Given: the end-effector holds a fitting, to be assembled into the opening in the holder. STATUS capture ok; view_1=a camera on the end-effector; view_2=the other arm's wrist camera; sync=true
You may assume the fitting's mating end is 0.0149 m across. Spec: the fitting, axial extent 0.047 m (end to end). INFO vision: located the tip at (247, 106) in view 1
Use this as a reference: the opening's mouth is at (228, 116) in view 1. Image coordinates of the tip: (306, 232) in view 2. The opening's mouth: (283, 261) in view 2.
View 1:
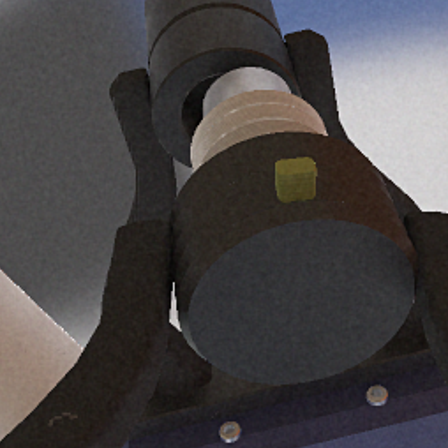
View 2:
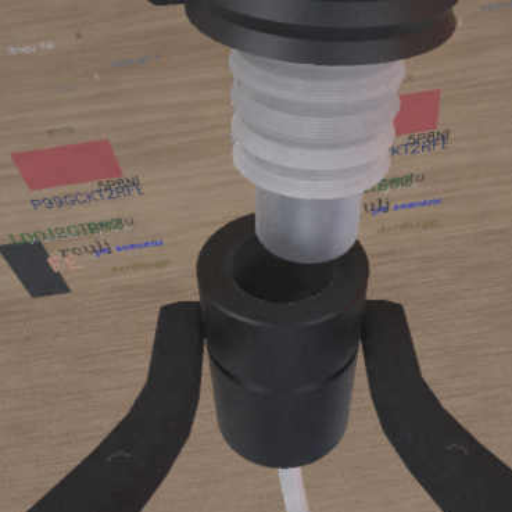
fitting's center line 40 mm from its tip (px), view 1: (293, 270)
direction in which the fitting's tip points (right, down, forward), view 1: [-0.18, -0.65, 0.74]
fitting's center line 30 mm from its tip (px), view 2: (320, 17)
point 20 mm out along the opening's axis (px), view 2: (283, 140)
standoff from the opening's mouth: 2.9 mm
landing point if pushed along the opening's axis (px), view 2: (305, 247)
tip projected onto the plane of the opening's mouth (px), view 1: (245, 96)
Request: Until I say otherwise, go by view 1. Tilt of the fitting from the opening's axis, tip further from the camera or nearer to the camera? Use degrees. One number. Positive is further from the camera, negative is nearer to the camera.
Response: 2.1
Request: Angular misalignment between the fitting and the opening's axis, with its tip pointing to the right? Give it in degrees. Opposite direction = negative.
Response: -1.5
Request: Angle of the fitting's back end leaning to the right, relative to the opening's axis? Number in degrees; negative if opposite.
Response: 1.5
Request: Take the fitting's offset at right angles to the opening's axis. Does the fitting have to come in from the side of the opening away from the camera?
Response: No
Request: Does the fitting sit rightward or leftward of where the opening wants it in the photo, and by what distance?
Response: Rightward, 3.4 mm
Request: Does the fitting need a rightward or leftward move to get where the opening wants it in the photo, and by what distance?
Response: Leftward, 3.4 mm
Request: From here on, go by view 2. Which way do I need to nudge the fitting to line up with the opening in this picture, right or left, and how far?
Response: Left, 3.3 mm
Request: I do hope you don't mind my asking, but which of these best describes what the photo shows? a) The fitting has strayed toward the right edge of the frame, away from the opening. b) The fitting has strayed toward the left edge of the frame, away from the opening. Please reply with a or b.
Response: a
